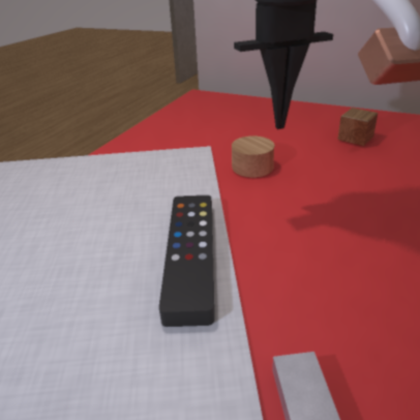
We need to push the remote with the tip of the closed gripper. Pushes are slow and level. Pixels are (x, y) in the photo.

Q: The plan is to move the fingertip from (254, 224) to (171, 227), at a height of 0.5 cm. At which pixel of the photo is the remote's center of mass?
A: (190, 249)

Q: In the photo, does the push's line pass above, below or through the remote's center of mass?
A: Above it

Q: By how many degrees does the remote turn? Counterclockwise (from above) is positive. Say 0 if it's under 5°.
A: 30
